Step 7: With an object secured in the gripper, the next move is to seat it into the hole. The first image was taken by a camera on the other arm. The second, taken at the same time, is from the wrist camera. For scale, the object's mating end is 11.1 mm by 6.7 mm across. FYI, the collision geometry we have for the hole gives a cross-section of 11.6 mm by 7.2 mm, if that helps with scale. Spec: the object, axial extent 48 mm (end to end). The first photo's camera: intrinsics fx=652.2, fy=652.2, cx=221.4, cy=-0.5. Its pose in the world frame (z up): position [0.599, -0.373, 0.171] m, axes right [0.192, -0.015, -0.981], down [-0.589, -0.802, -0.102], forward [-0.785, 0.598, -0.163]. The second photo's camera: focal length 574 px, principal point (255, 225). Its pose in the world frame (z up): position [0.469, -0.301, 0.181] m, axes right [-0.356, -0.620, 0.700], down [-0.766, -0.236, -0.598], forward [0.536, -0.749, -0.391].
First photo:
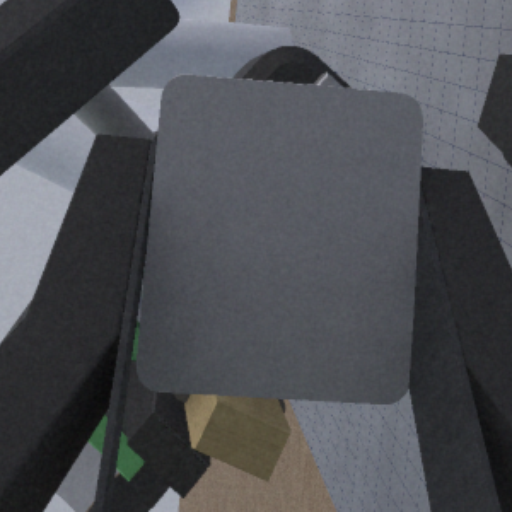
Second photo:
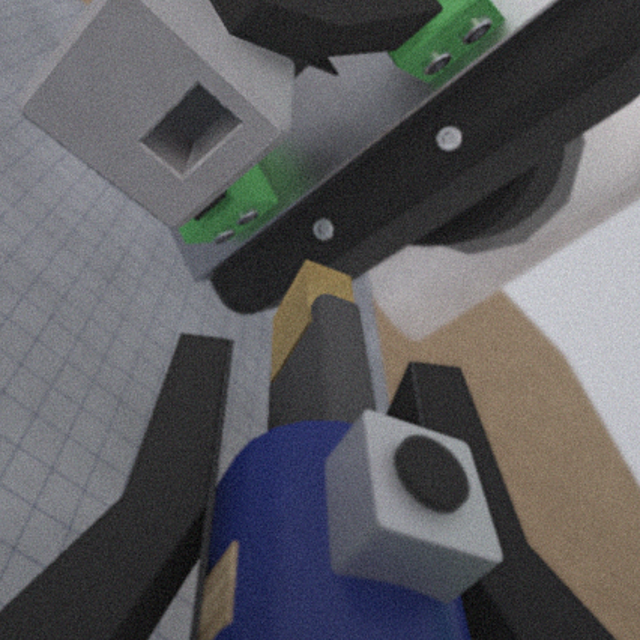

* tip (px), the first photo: (243, 441)
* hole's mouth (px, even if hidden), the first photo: (234, 230)
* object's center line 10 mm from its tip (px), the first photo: (230, 398)
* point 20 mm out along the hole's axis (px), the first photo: (222, 199)
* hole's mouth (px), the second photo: (189, 133)
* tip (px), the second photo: (310, 295)
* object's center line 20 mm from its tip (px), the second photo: (316, 408)
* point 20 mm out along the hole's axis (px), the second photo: (154, 228)
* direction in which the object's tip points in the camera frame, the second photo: [0.05, -0.53, 0.85]
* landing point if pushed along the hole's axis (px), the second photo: (310, 268)
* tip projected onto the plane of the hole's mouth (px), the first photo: (247, 468)
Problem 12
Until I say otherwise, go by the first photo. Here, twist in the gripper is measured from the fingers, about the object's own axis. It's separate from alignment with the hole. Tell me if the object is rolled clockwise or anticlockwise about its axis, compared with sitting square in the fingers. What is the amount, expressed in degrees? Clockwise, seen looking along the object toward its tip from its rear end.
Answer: clockwise, 16°
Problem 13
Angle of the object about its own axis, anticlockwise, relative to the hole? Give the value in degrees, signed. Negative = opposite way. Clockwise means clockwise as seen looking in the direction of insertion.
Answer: 22
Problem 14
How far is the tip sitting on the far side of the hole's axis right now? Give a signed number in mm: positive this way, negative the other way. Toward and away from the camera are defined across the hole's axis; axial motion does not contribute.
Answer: 26.9
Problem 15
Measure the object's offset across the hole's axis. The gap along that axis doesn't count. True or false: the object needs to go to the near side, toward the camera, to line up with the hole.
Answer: True
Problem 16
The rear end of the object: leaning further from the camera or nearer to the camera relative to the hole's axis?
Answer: nearer
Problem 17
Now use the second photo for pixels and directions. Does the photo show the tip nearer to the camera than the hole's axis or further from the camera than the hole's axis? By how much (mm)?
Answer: further, 19.5 mm
